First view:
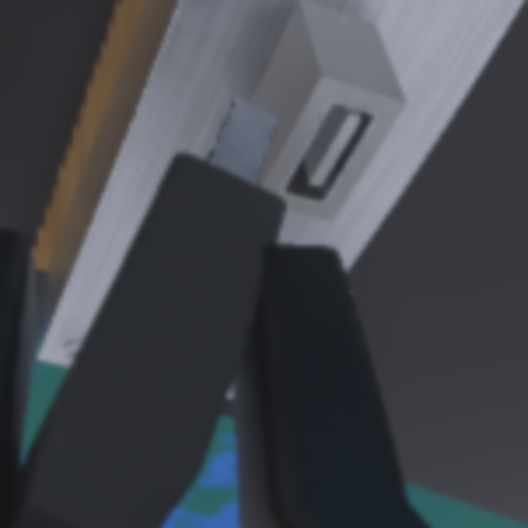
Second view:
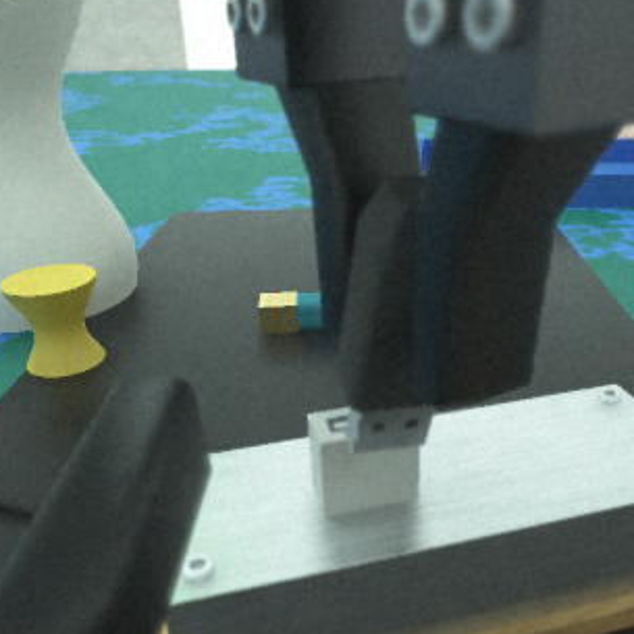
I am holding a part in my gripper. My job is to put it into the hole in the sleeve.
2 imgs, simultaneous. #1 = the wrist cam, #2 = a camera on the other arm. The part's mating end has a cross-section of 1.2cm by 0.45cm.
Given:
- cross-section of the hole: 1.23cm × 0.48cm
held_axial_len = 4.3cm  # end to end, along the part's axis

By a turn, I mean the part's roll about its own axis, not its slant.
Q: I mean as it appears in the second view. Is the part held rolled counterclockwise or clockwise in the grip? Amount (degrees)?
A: Clockwise, 14 deg
